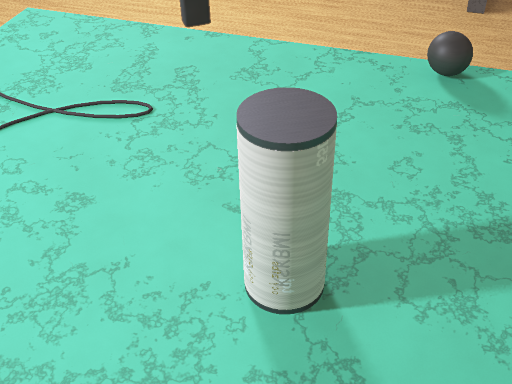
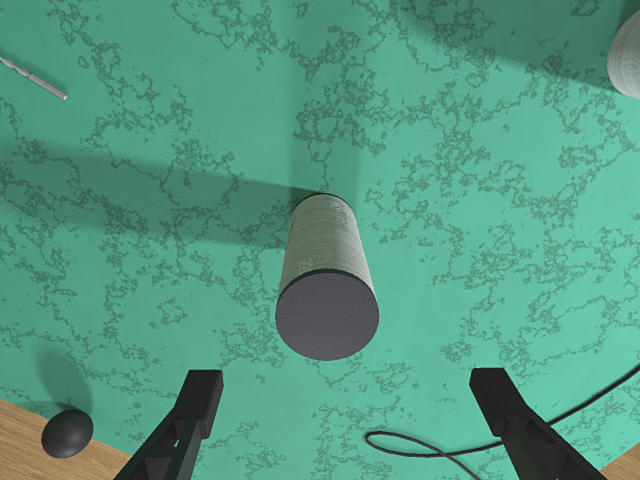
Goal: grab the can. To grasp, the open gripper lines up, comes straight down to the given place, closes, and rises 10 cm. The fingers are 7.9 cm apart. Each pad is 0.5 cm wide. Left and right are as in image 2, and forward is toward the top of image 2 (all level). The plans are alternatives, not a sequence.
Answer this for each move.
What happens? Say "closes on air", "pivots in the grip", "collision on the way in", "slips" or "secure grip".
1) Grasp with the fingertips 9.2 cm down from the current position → slips
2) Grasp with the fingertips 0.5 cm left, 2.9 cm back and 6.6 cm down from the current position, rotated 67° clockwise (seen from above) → closes on air
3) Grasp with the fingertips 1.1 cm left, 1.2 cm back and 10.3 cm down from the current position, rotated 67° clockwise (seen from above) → collision on the way in
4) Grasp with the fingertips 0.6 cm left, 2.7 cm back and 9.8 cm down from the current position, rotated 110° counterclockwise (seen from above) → secure grip
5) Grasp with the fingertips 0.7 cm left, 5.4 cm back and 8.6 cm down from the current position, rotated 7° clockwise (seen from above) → slips
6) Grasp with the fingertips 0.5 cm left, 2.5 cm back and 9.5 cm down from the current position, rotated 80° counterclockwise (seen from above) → secure grip
